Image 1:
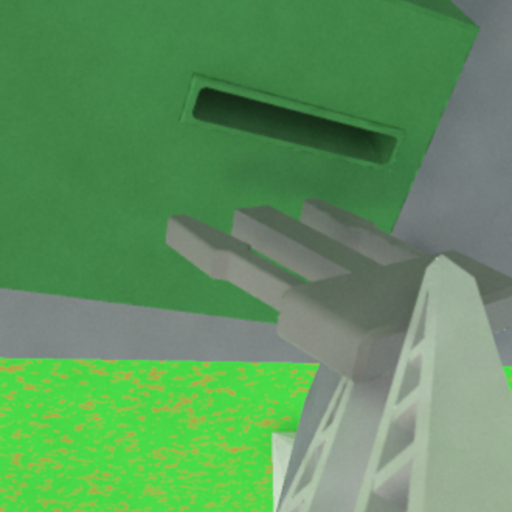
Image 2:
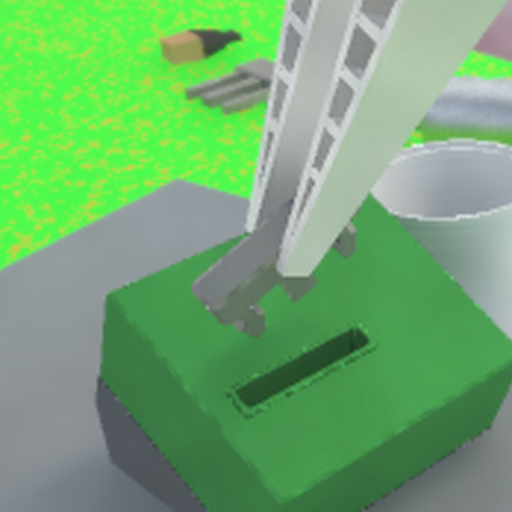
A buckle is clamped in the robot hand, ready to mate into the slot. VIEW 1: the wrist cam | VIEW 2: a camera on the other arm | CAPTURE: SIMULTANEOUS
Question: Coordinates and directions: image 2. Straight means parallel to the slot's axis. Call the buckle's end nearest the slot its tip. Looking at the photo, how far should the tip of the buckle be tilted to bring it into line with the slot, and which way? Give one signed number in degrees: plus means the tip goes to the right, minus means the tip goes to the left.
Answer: -9°
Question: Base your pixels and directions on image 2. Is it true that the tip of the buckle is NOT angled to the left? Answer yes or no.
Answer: yes
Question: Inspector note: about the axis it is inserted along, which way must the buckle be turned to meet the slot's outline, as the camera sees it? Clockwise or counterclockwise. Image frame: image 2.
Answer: clockwise
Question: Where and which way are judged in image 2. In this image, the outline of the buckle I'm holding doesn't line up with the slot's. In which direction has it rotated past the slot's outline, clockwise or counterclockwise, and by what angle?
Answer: Counterclockwise, 5°.
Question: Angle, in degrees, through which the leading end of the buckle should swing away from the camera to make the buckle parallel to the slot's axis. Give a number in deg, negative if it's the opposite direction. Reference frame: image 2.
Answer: -28
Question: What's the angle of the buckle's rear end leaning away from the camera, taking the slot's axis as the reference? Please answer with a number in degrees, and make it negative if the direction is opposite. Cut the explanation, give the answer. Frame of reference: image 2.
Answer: -28
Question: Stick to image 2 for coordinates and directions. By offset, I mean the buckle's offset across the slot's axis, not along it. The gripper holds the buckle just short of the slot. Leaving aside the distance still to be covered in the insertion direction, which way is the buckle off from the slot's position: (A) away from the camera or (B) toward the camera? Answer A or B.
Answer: A
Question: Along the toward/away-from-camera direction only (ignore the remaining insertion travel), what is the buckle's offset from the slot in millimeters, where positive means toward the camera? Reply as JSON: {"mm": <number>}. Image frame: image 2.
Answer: {"mm": -13.9}
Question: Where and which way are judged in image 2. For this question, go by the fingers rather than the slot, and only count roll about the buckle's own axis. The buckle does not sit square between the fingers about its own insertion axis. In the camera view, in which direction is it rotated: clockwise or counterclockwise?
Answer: Counterclockwise
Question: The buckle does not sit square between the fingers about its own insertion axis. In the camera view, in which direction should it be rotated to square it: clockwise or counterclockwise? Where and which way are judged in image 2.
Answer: Clockwise
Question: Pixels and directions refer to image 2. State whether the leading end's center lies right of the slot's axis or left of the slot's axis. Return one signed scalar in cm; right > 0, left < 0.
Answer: -0.55
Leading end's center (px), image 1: (247, 219)
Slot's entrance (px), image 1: (300, 128)
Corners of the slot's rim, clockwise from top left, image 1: (200, 85), (399, 137), (387, 166), (190, 118)
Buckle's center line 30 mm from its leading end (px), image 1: (385, 294)
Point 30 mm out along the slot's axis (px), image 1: (349, 218)
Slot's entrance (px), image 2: (304, 365)
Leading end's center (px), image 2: (300, 286)
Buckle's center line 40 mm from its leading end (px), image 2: (276, 239)
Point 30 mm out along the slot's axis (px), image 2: (327, 283)
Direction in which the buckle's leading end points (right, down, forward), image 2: [-0.09, 0.24, 0.97]
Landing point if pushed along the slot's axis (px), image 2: (293, 313)
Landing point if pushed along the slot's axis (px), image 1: (236, 189)
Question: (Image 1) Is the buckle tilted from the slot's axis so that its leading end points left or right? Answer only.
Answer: Left
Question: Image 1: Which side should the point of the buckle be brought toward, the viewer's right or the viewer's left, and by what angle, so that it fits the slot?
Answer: The viewer's right, 28°
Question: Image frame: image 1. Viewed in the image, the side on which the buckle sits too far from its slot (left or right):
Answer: Left
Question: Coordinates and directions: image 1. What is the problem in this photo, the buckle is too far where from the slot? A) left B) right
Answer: A
